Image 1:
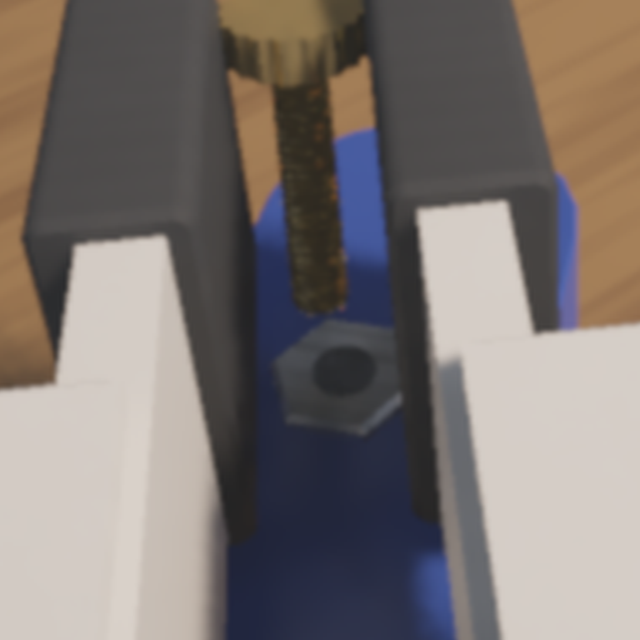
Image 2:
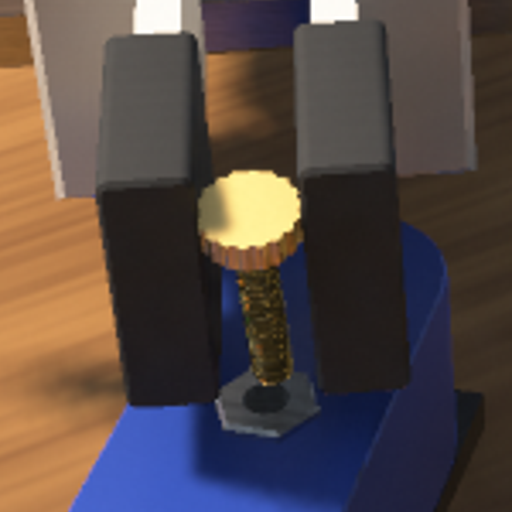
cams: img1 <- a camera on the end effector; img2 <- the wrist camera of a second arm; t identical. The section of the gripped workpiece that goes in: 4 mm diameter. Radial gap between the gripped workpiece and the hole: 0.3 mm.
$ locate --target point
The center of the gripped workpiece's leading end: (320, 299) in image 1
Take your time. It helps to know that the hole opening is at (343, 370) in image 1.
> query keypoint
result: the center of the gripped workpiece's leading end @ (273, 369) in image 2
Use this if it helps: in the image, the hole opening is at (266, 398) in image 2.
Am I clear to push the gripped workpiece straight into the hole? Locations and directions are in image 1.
Not yet. Tilt the gripped workpiece's tail end 9° toward the viewer, pivoting on its leading end. Move the gripped workpiece 0.9 mm to the right and 2.0 mm toward the viewer. Then slide it straight in.
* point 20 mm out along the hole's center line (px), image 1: (316, 151)
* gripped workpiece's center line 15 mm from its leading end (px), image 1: (302, 108)
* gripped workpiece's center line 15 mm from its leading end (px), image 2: (256, 263)
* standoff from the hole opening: 5.2 mm
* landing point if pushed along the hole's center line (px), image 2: (277, 410)
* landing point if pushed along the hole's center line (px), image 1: (327, 351)

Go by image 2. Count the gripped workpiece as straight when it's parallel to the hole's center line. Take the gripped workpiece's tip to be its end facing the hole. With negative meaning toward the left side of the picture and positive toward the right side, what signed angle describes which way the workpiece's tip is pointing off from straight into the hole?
+2°

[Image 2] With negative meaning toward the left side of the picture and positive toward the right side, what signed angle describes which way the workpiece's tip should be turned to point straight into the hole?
-2°

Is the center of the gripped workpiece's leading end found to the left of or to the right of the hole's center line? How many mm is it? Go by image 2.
0.9 mm right

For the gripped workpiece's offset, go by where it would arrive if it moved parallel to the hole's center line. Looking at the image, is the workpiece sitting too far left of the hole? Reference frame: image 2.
No
